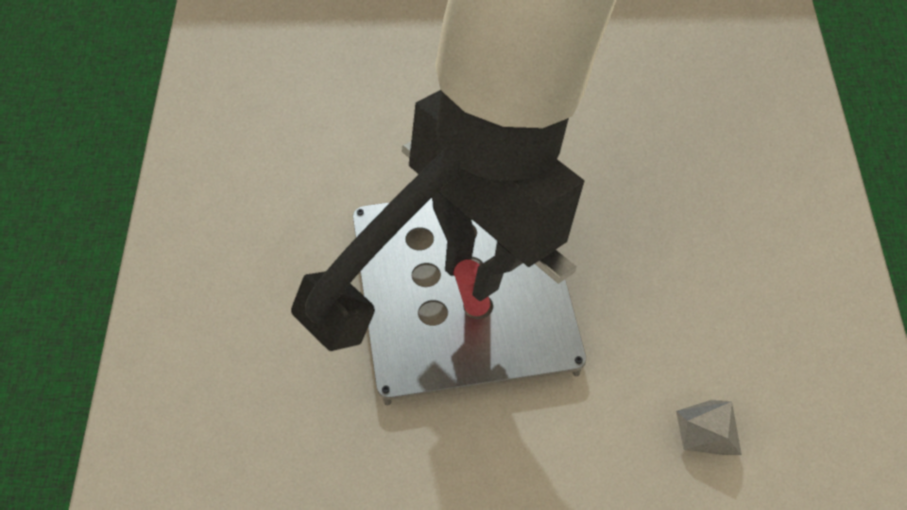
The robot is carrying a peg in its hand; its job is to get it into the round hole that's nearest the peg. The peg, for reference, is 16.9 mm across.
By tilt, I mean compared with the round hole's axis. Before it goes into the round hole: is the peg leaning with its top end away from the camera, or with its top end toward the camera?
toward
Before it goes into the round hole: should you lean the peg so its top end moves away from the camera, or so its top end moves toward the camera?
away
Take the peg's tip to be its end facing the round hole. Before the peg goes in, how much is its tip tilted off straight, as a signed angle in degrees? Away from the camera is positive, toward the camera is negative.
+8°
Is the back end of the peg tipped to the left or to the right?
left
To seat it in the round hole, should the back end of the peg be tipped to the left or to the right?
right
